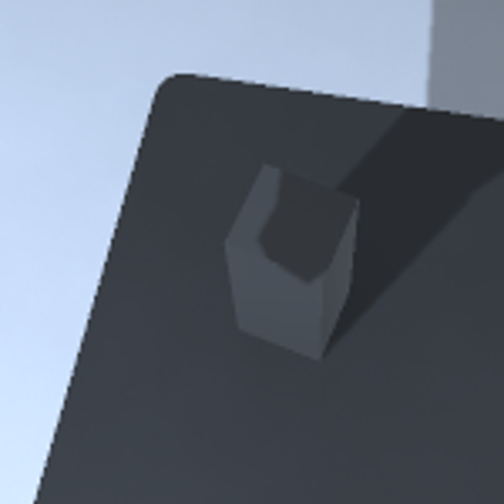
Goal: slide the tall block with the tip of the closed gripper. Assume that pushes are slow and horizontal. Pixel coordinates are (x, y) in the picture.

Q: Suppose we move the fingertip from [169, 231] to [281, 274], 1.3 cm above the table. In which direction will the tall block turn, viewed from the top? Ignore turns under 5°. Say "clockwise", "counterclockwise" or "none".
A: clockwise
